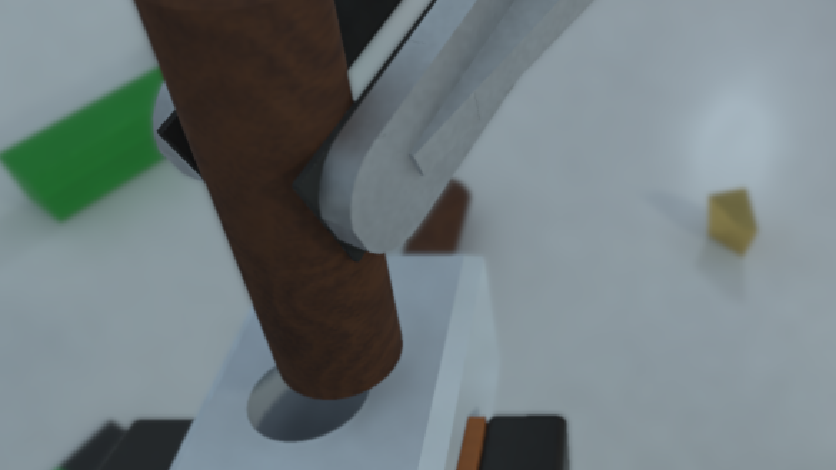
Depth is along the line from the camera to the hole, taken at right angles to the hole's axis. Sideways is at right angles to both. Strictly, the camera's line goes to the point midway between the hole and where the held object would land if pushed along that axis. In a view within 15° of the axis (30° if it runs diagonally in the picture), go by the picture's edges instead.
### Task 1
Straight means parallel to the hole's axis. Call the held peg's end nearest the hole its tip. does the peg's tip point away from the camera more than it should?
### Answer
yes

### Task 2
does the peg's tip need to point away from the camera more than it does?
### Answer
no

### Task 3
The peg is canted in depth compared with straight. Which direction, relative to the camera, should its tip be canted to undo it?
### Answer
Toward the camera

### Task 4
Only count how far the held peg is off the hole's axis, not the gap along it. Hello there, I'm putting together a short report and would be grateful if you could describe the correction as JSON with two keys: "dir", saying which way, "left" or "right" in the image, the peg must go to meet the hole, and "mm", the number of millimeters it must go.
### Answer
{"dir": "left", "mm": 4.5}

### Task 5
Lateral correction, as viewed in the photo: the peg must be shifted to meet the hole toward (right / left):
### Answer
Left
